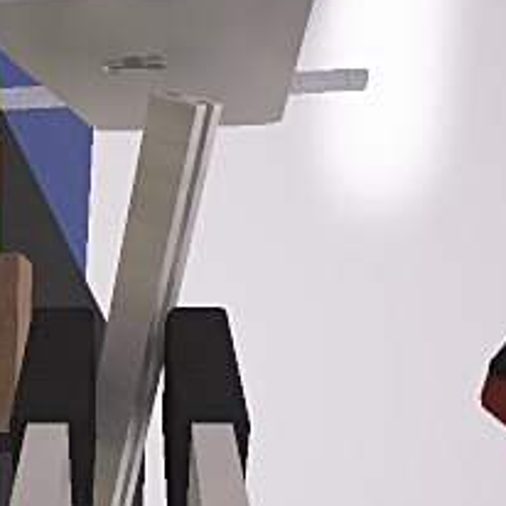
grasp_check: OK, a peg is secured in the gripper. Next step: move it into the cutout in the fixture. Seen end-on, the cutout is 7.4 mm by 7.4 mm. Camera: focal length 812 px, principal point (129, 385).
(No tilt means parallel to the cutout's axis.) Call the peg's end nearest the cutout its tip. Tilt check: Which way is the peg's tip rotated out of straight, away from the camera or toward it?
The tip is rotated 18° toward the camera.
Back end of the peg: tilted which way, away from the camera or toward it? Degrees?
Away from the camera, 18°
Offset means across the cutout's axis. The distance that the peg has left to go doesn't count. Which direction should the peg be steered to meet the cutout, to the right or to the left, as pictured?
It should be steered to the left.
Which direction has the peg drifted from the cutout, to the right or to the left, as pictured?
It has drifted to the right.
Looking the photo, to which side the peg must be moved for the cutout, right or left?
Left
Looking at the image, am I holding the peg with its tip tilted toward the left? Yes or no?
No
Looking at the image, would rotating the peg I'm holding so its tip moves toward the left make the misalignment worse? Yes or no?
No
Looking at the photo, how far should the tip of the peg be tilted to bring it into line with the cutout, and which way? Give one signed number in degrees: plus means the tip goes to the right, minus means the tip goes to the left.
-13°
